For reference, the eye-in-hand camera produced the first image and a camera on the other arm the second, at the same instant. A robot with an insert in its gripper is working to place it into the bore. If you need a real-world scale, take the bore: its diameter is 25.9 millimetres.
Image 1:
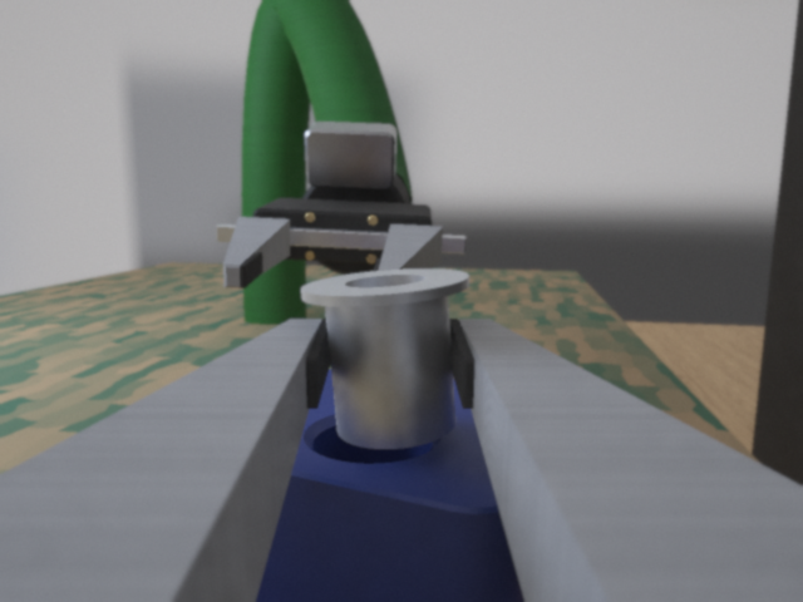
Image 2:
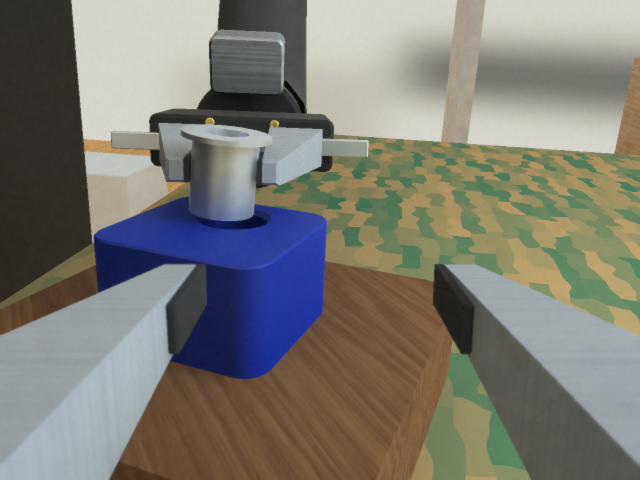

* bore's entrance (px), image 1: [372, 433]
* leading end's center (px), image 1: [396, 423]
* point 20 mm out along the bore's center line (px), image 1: [372, 343]
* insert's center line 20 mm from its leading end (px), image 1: [389, 333]
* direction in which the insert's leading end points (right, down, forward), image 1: [0.08, 0.98, 0.16]
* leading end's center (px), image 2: [221, 211]
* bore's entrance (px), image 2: [234, 217]
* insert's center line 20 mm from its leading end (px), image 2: [225, 161]
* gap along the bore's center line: 2.5 mm
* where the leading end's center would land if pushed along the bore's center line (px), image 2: [221, 216]
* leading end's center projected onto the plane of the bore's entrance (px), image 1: [396, 434]
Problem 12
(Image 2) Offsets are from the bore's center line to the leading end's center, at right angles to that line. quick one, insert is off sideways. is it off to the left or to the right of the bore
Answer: to the left
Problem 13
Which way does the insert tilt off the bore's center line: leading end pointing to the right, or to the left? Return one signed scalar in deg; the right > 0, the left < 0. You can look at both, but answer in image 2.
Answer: -5
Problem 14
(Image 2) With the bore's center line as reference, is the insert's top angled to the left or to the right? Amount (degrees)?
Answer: 5 deg right
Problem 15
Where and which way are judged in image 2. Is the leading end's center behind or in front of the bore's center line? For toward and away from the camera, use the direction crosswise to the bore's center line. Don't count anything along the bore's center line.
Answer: behind
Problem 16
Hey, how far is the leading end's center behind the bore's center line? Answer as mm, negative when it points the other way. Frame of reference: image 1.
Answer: -0.8
